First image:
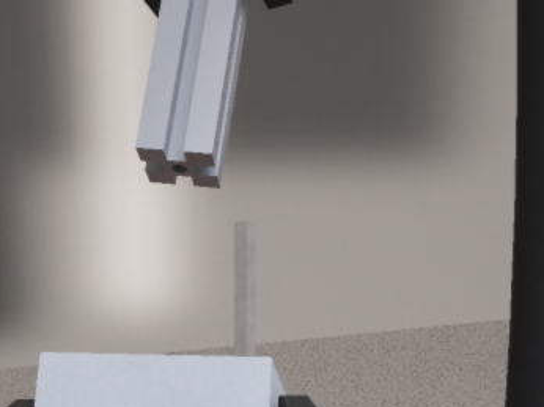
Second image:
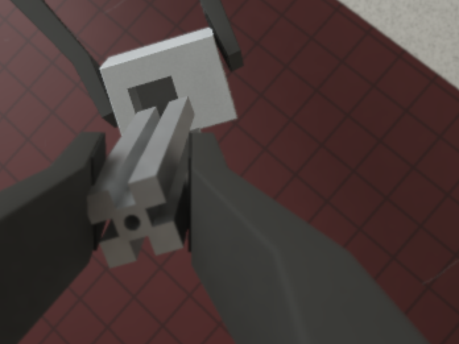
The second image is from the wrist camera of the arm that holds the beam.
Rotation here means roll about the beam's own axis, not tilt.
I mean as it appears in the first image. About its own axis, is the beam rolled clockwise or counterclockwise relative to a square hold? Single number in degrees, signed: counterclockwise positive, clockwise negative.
-20
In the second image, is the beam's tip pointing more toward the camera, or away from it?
Away
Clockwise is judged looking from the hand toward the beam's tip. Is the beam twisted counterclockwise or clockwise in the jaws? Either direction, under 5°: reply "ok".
Counterclockwise
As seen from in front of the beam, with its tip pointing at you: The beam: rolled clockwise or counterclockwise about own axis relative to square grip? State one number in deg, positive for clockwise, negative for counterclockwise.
+20
